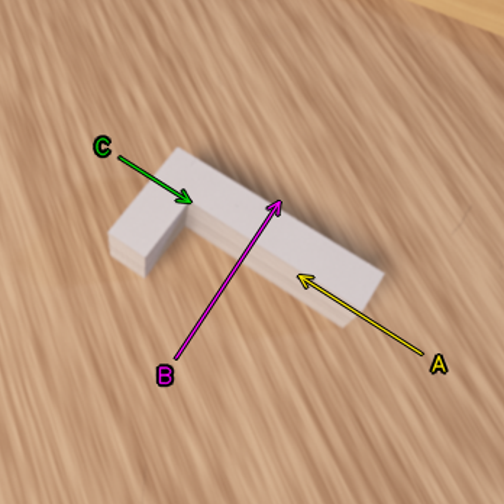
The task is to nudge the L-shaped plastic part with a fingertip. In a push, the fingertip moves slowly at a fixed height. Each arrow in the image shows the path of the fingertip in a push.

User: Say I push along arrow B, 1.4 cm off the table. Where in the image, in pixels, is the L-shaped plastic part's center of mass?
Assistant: [232, 234]

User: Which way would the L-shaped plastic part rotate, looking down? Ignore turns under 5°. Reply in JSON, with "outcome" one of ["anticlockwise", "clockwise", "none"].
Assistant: {"outcome": "anticlockwise"}
